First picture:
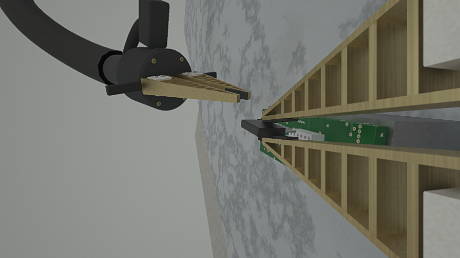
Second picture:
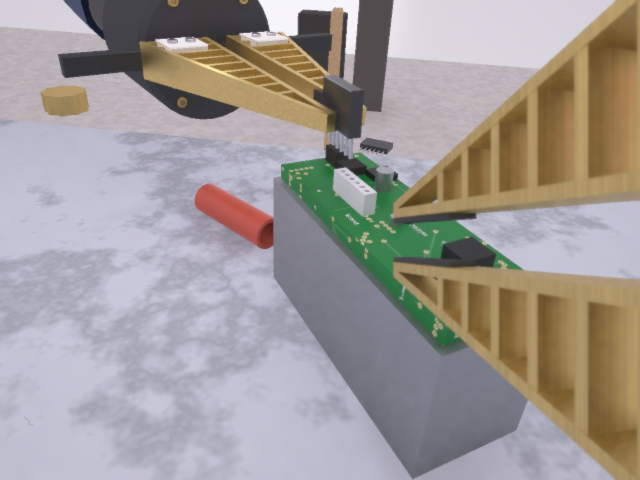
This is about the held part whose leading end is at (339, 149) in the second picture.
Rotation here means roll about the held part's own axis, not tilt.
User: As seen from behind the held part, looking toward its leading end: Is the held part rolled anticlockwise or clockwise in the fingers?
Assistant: clockwise

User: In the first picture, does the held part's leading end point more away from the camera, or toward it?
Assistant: away
